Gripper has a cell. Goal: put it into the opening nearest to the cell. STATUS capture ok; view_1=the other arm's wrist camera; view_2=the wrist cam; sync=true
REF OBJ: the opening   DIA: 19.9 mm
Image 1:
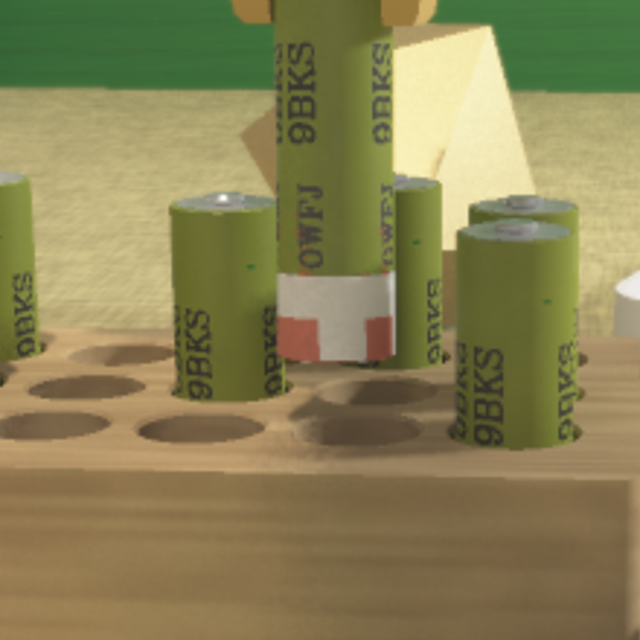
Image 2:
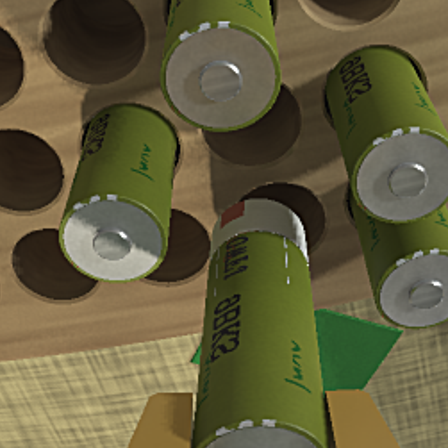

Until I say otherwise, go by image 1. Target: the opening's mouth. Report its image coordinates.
(356, 428)
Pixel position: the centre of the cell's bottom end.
(336, 356)
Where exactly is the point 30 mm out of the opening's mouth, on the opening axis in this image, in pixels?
(353, 239)
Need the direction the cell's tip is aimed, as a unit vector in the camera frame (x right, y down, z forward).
[0.00, 0.99, 0.14]
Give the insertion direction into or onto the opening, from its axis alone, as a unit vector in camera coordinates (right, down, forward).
[0.00, 0.97, 0.25]
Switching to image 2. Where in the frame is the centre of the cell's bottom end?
(258, 239)
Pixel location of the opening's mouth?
(278, 224)
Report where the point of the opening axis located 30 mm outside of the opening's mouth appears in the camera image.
(288, 317)
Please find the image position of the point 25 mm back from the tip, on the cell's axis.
(259, 308)
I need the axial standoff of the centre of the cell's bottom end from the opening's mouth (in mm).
10
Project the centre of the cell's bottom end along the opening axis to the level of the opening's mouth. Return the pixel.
(256, 210)
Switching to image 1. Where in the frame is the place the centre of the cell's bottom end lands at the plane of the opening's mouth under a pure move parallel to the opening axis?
(337, 420)
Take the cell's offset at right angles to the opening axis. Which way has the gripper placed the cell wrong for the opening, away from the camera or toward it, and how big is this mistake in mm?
Away from the camera, 5 mm.
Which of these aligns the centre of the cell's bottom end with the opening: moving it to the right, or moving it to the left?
Right
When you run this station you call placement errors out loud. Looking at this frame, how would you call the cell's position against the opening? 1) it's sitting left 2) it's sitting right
1
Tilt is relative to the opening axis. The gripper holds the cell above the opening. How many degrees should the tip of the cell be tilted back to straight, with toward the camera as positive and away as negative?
-7°
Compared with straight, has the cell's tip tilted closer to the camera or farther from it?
Closer to the camera.
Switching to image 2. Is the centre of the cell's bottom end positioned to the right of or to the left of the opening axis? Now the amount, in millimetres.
4 mm left
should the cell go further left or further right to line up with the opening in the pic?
further right
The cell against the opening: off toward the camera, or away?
toward the camera
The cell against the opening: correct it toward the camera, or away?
away
